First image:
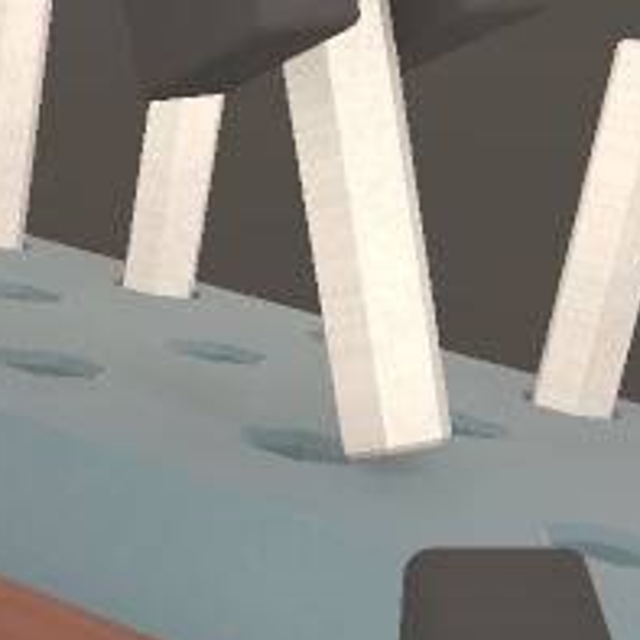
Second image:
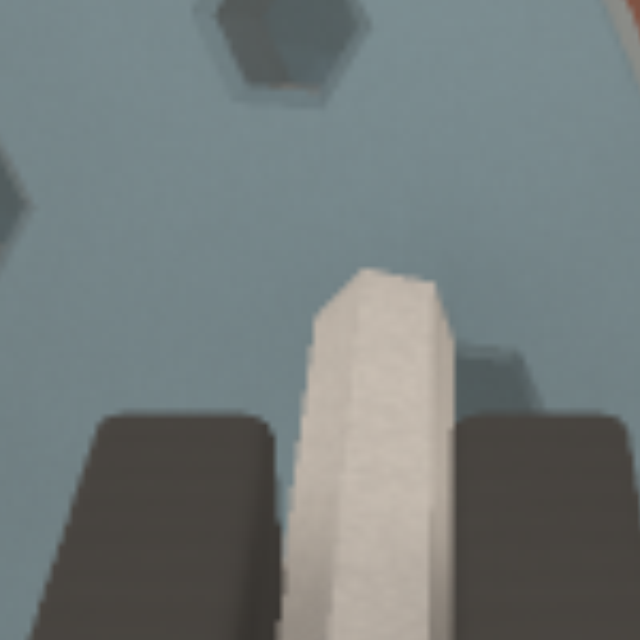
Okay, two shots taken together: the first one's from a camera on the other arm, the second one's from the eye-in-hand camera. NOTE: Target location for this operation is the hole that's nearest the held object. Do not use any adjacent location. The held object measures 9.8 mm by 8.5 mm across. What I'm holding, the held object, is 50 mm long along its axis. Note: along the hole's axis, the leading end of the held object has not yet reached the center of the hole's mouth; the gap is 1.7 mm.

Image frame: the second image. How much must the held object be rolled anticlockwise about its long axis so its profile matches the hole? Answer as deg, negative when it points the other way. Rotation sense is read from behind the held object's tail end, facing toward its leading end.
+11

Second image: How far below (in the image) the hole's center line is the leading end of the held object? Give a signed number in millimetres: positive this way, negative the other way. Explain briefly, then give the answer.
Leading end at (385, 327), hole at (467, 422)
Gap along the axis ≈ 1.7 mm
Pushed straight in, it lands at (392, 323)
Its miss has a component of 96.5 px toward the top of the picture
Scale that way ≈ 14.12 px/mm
Offset = 96.5 / 14.12 = 6.8 mm
So: -6.8

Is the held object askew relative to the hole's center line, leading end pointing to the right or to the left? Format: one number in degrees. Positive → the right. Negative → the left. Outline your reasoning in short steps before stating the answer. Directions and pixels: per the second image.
Leading end at (385, 327)
30 mm back along its center line: (370, 577)
If it were straight, that would be at (243, 408)
The difference has a component of 109.6 px to the right
At about 17.71 px/mm, that's 109.6 / 17.71 = 6.2 mm
Its tail end leans asin(6.2 / 30) = 12° that way, so its leading end points to the left
So: -12

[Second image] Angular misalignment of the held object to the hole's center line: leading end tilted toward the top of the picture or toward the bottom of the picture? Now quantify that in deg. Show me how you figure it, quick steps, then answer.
Leading end at (385, 327)
30 mm back along its center line: (370, 577)
If it were straight, that would be at (243, 408)
The difference has a component of 173.5 px toward the bottom of the picture
At about 17.98 px/mm, that's 173.5 / 17.98 = 9.6 mm
Its tail end leans asin(9.6 / 30) = 19° that way, so its leading end points toward the top of the picture
So: 19° up
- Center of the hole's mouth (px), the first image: (302, 445)
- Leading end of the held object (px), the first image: (399, 450)
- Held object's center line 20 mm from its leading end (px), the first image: (363, 210)
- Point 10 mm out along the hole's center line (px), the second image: (435, 452)
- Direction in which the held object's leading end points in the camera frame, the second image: [0.00, -0.61, 0.79]
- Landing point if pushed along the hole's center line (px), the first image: (395, 469)

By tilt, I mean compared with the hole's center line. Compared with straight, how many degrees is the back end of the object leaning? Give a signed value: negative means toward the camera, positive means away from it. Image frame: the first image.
+9°
